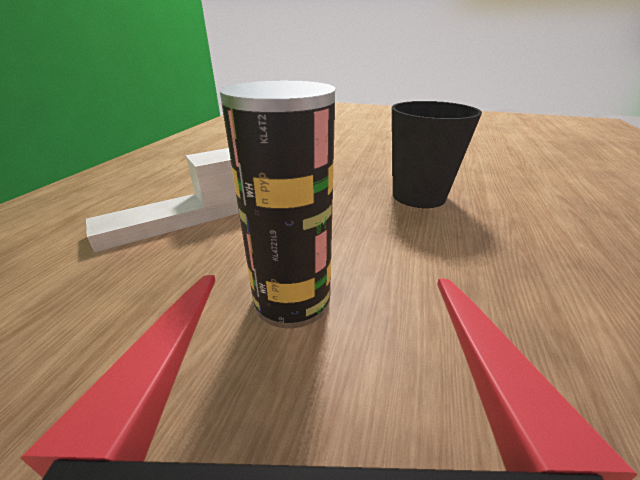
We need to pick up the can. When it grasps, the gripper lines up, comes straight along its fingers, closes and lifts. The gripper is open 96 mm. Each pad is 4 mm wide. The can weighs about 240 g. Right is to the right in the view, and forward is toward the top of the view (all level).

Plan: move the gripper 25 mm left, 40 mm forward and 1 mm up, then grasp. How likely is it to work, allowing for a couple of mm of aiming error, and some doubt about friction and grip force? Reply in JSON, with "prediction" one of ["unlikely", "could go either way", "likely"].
{"prediction": "unlikely"}

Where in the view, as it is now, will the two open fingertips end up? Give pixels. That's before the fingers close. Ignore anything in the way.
(188, 228) and (367, 230)

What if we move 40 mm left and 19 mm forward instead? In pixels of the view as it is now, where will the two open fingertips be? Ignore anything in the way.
(143, 252) and (341, 254)

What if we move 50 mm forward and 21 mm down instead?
(243, 249) and (403, 252)

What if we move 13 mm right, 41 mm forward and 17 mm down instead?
(262, 253) and (431, 256)

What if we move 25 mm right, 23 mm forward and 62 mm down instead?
(286, 332) and (446, 335)
